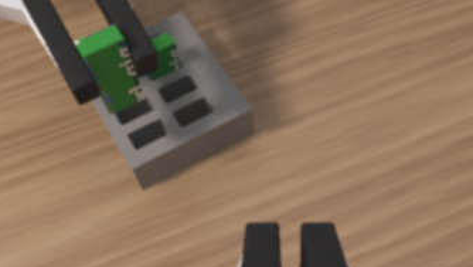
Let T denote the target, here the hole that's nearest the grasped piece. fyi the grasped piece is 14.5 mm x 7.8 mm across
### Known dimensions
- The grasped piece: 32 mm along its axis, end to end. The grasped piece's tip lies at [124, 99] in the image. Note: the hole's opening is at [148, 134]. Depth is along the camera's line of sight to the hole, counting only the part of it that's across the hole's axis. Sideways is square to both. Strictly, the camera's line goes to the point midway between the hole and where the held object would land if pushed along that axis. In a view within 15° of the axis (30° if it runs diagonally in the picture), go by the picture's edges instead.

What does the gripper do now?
Move the grasped piece 3.9 mm right and 0.8 mm farther from the camera. Then guide it straight in.
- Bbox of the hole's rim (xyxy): [126, 117, 170, 150]
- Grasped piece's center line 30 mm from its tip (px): [100, 43]
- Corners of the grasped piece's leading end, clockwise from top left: [102, 100], [136, 84], [145, 98], [110, 115]
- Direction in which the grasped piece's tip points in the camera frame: [0.03, 0.44, 0.90]
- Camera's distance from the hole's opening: 24.7 cm
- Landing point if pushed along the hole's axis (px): [140, 138]
